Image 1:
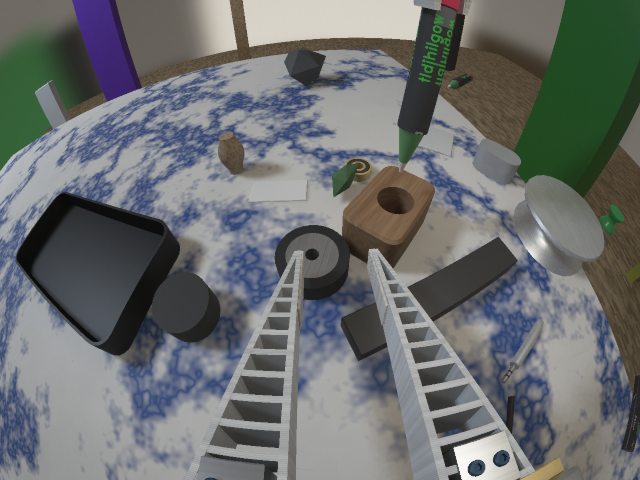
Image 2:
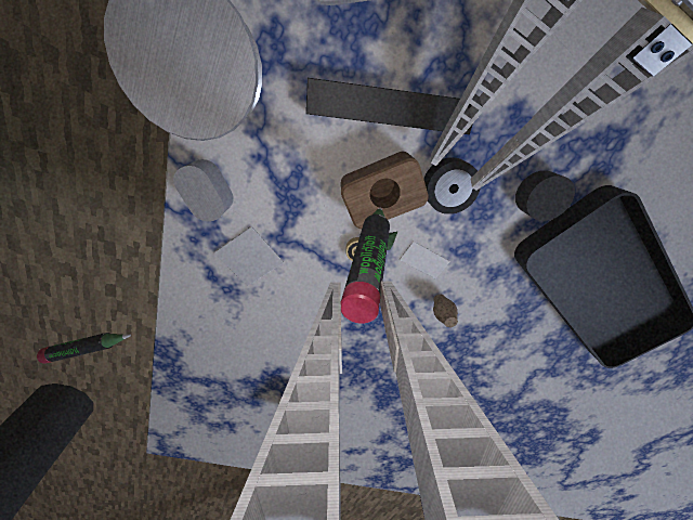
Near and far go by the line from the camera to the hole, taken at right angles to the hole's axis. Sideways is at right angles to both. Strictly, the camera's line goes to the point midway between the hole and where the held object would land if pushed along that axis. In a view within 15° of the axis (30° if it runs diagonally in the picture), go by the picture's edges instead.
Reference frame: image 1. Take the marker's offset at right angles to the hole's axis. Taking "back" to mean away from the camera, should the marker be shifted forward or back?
forward
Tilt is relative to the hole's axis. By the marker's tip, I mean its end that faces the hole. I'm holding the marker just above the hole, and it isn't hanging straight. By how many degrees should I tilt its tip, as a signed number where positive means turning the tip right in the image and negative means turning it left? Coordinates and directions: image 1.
3.4°
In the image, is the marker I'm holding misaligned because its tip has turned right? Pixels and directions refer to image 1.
No
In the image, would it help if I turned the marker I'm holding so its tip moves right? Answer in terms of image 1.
Yes
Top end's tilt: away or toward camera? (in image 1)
away
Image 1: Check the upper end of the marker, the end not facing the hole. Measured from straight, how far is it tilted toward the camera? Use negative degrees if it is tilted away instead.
-12.9°
